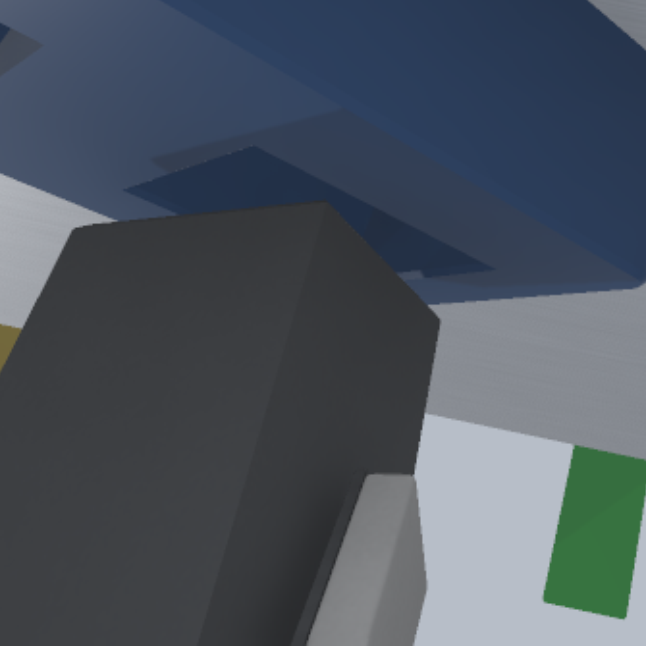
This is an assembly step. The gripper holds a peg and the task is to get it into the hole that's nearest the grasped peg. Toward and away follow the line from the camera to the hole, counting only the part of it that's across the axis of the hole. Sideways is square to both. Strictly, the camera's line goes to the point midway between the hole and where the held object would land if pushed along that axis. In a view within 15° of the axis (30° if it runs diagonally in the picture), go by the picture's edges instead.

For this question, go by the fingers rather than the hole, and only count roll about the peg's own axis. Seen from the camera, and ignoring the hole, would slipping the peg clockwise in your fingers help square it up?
Yes

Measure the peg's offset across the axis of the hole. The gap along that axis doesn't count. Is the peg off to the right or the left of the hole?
It's off to the left.

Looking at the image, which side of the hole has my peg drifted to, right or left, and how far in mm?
Left, 2.2 mm

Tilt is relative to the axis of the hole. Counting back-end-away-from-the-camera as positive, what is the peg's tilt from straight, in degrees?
-11 degrees

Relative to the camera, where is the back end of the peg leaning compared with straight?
Toward the camera

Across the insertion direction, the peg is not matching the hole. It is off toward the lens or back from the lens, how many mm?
Back from the lens, 4.6 mm.

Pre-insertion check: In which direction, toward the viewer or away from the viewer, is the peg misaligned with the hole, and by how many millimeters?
Away from the viewer, 4.6 mm

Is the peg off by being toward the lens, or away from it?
Away from the lens, 4.6 mm.

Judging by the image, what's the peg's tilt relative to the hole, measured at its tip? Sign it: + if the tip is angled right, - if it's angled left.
-5°

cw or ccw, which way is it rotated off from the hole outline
cw

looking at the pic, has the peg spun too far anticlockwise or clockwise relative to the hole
clockwise

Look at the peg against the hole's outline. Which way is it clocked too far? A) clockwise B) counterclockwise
A
